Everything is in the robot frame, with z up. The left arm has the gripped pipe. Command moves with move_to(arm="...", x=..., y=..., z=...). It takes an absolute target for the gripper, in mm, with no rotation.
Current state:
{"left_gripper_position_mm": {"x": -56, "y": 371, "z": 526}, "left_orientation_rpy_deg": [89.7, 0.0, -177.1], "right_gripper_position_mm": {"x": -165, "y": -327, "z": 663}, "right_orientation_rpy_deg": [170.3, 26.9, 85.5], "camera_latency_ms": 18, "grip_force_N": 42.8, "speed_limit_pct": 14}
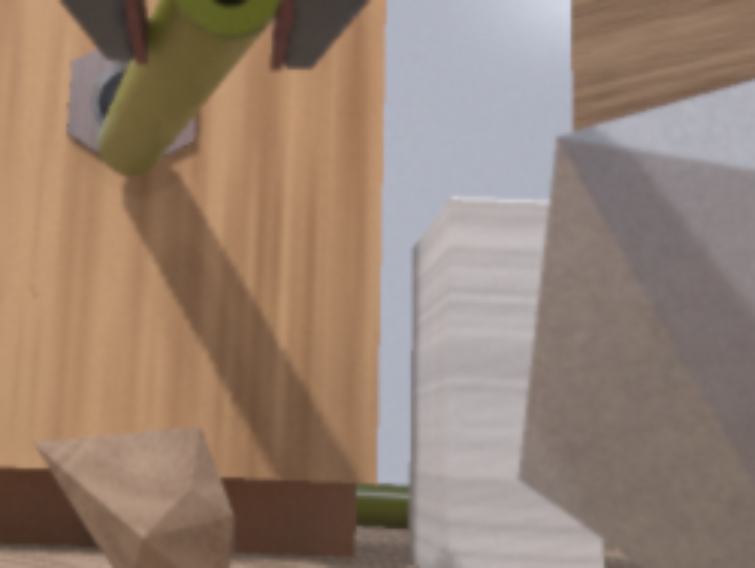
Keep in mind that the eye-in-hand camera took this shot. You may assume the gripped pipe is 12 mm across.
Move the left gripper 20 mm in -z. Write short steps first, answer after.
Now at {"x": -56, "y": 371, "z": 526}
Move by {"x": 0, "y": 0, "z": -20}
x: -56 + 0 = -56
y: 371 + 0 = 371
z: 526 - 20 = 506
Answer: move_to(arm="left", x=-56, y=371, z=506)
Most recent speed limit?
14%
